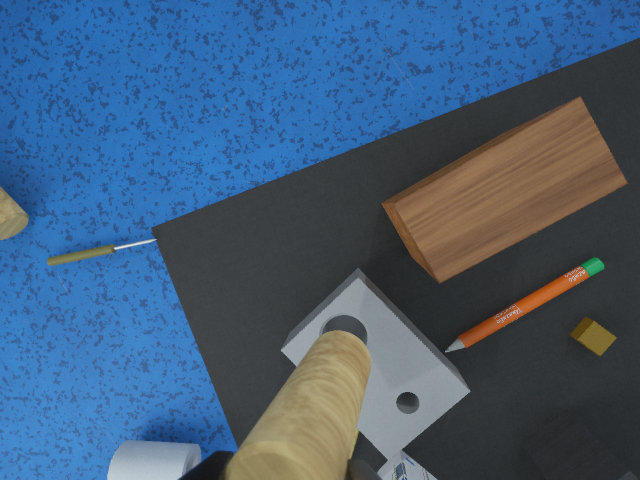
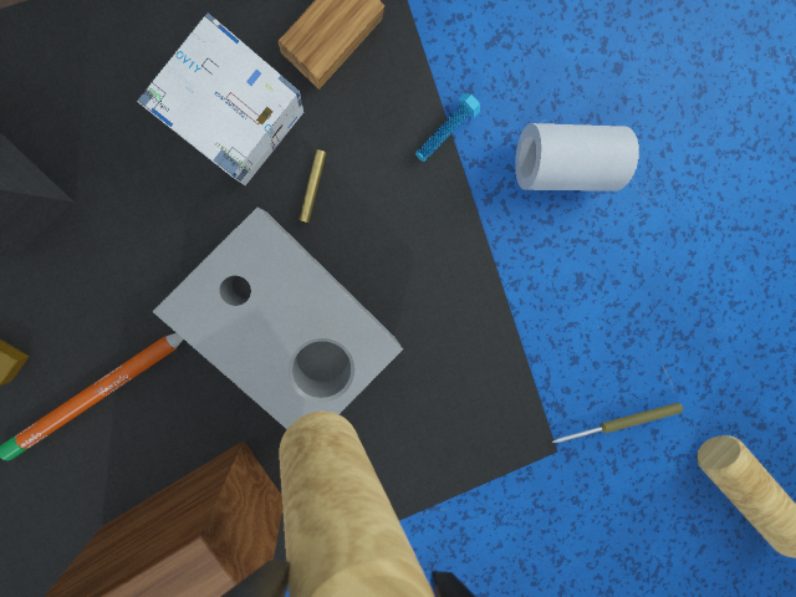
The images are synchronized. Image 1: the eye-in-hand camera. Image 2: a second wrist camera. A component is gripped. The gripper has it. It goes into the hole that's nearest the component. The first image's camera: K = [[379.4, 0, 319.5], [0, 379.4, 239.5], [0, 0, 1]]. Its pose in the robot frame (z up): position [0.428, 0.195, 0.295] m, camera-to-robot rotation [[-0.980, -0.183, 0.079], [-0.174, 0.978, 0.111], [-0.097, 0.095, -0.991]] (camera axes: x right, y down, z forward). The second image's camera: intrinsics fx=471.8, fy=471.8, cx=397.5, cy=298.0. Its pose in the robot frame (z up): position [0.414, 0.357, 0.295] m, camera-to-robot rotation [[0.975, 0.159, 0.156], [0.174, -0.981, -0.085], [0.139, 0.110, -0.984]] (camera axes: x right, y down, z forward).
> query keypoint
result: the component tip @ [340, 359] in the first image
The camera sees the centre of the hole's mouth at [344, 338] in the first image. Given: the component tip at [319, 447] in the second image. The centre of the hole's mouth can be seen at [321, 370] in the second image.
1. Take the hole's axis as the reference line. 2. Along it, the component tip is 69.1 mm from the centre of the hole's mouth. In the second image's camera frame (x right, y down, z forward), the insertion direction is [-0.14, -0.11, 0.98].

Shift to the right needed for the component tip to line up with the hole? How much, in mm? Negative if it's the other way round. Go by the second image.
-1
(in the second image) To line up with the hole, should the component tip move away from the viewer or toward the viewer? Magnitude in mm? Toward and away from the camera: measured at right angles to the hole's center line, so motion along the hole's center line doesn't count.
14 mm toward
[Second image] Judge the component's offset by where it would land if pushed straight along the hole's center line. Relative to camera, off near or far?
Far
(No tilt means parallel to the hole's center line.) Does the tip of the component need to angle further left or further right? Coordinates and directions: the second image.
Further right
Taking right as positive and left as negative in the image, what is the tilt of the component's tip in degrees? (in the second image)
-8°
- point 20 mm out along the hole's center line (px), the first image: [343, 349]
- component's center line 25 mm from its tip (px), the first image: [330, 381]
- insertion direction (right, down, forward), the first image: [0.10, -0.09, 0.99]
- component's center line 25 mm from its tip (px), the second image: [326, 476]
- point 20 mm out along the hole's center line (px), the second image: [321, 380]
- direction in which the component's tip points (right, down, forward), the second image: [-0.27, -0.12, 0.96]
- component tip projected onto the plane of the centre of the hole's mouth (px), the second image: [322, 394]
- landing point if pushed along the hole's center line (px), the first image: [344, 319]
